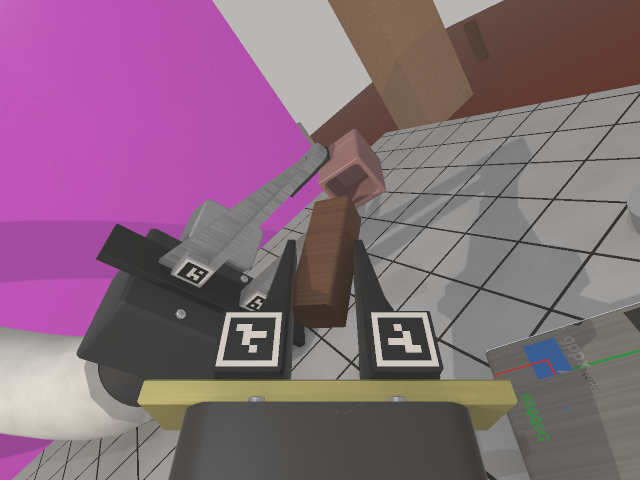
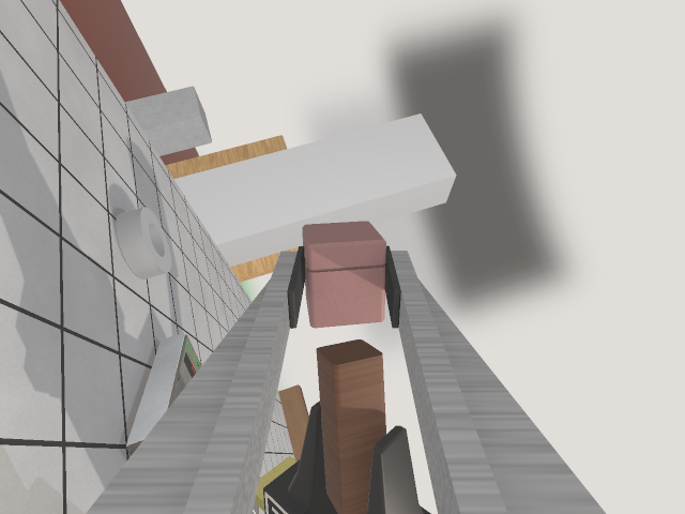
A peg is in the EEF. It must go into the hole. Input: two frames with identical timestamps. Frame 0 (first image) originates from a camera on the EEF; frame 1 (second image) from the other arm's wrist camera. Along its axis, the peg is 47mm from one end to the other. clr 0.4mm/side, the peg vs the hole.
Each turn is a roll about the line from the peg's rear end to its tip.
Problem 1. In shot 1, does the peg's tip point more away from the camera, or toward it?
away

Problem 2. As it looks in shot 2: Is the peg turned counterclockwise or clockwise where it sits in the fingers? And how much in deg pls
25° clockwise
